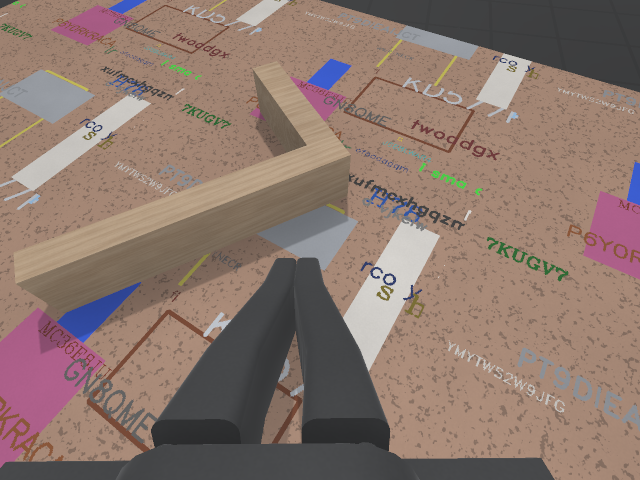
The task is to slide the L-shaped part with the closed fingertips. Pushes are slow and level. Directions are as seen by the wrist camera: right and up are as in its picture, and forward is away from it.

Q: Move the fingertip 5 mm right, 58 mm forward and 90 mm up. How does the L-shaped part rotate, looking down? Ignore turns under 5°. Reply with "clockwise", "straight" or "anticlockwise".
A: anticlockwise

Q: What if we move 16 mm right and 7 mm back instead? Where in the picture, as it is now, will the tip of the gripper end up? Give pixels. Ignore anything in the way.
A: (339, 286)

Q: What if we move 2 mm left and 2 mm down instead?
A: (292, 290)

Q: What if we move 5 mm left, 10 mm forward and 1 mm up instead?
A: (286, 279)

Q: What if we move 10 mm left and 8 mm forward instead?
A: (274, 281)
